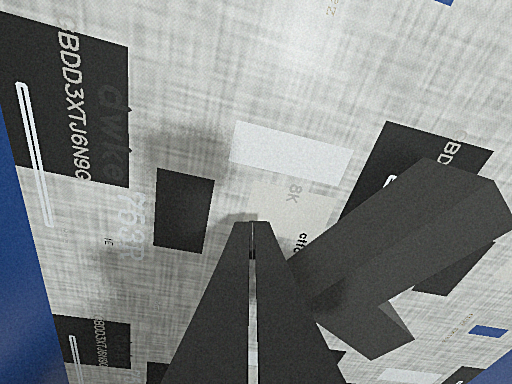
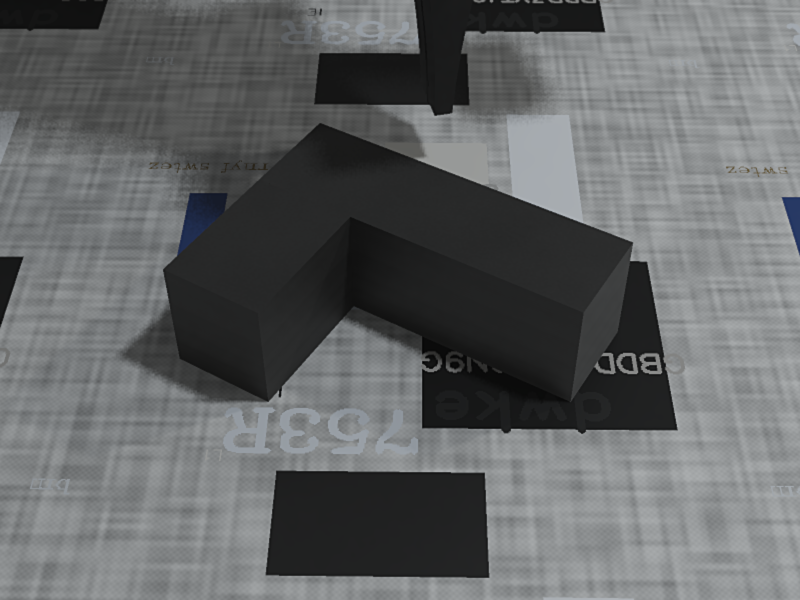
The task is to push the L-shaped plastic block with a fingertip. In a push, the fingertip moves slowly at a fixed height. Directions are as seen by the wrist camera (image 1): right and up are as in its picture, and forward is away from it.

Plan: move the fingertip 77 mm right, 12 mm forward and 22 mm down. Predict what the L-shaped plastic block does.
It slides, and turns clockwise by about 30° (seen from above).

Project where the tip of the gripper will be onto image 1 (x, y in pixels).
[395, 262]

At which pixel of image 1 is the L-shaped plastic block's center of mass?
[370, 267]

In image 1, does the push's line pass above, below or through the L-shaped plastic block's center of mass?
Above it

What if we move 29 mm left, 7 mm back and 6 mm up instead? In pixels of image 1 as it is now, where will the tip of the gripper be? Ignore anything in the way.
[186, 214]

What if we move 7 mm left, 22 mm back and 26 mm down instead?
[232, 305]

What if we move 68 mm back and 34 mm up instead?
[242, 64]
